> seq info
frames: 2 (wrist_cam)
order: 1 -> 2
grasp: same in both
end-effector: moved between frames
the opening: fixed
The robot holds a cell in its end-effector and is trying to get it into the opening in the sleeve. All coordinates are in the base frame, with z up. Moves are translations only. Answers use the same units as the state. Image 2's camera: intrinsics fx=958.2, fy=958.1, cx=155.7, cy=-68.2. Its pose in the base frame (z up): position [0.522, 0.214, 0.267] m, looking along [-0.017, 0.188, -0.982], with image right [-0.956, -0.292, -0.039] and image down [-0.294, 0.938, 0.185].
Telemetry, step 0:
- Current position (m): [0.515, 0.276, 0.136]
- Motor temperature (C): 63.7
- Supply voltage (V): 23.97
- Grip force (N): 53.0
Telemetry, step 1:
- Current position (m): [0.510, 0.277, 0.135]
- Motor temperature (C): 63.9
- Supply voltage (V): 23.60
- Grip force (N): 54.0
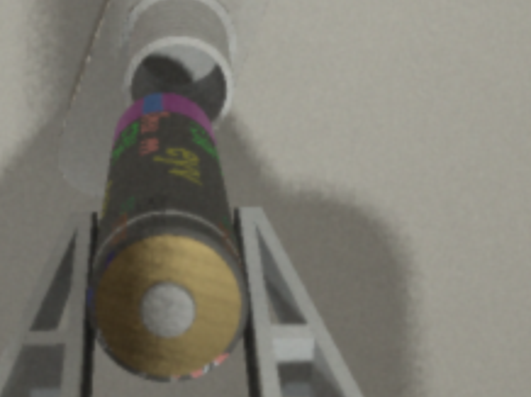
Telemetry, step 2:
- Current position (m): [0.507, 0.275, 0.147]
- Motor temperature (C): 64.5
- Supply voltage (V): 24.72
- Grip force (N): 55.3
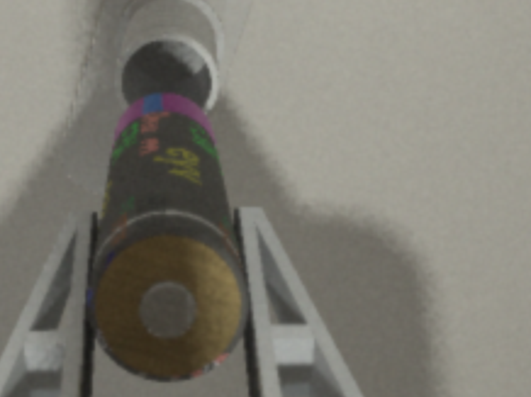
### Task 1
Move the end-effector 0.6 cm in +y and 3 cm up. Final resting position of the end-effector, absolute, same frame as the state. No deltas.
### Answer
[0.507, 0.281, 0.177]
